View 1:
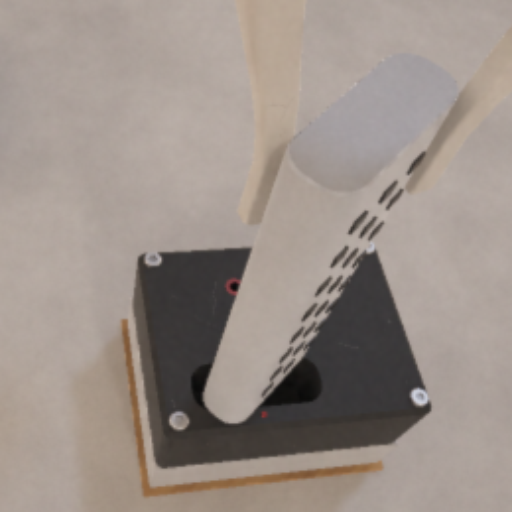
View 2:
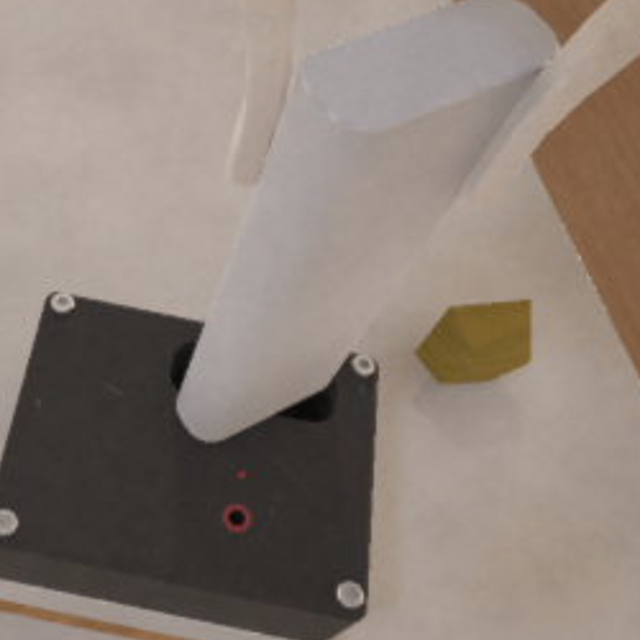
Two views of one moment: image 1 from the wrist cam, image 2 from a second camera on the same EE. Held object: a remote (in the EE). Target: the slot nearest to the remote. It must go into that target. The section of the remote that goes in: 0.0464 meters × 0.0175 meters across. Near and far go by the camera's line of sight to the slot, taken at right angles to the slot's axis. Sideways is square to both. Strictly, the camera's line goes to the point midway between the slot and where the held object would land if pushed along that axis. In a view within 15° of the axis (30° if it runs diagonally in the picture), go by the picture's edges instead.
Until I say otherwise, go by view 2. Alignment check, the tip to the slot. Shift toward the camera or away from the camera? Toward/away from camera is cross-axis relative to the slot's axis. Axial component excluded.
away
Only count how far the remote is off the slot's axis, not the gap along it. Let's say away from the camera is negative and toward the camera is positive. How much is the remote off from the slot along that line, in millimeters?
+3 mm
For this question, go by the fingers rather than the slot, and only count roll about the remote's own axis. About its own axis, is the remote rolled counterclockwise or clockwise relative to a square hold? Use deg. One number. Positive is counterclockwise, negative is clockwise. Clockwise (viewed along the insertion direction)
31
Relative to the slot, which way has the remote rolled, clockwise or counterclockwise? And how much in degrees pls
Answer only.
counterclockwise, 40°
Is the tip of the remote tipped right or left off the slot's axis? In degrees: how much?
left, 1°
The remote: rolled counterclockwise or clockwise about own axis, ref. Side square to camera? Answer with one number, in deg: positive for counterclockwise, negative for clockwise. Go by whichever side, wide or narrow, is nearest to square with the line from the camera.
-32
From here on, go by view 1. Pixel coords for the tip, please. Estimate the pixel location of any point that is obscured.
(256, 370)
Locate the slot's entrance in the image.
(257, 383)
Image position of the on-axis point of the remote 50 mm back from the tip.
(292, 294)
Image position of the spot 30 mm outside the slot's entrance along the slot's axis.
(278, 343)
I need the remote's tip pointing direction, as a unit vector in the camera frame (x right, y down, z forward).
[-0.07, 0.47, 0.88]
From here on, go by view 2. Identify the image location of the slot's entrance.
(254, 381)
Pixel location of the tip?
(255, 388)
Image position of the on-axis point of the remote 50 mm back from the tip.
(309, 288)
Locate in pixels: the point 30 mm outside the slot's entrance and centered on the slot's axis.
(281, 325)
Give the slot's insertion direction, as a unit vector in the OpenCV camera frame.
[-0.09, 0.47, 0.88]
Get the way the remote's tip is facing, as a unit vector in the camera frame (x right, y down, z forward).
[-0.11, 0.46, 0.88]
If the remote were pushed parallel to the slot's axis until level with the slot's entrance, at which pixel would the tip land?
(253, 392)
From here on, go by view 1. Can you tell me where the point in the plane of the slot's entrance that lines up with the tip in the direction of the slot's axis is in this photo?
(254, 373)
